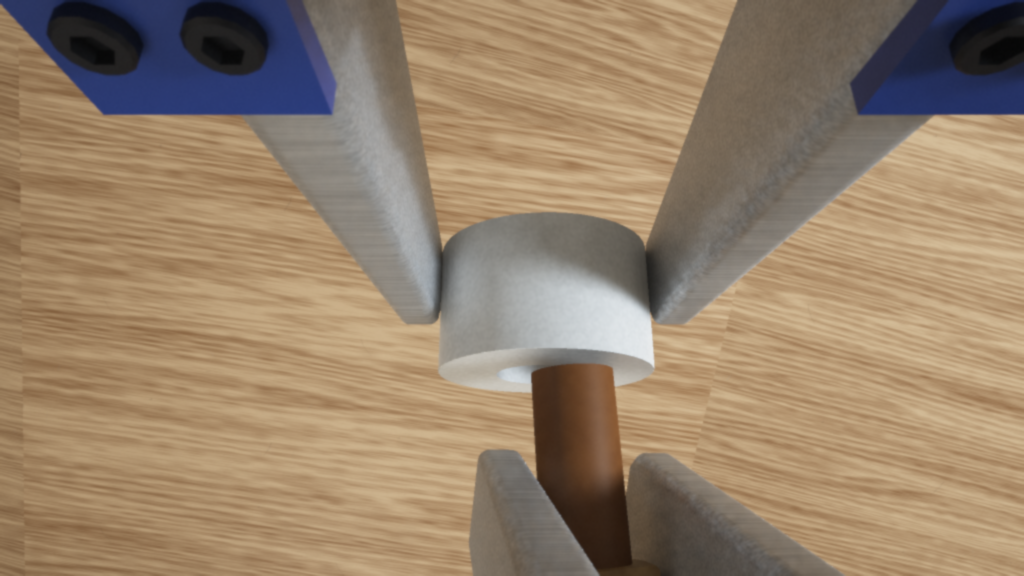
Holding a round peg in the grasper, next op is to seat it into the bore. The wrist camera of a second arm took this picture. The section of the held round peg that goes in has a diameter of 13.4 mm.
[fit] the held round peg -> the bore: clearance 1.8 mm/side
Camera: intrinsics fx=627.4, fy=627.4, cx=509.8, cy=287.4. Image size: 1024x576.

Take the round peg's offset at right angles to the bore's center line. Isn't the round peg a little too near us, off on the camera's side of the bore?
Yes

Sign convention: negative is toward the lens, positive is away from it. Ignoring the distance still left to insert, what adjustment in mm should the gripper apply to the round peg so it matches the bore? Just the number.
11.2

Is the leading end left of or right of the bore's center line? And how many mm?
4.9 mm right

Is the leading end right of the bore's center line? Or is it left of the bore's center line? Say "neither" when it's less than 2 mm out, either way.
right

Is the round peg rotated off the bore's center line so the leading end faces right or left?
left

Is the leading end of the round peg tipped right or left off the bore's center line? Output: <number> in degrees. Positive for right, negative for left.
-3
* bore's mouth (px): (543, 374)
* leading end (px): (571, 372)
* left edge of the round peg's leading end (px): (530, 374)
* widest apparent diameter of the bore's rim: 93 px
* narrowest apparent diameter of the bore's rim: 19 px
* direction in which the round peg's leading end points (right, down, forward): [-0.05, -0.94, 0.33]
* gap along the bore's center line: 1.9 mm
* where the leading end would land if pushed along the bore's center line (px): (571, 360)
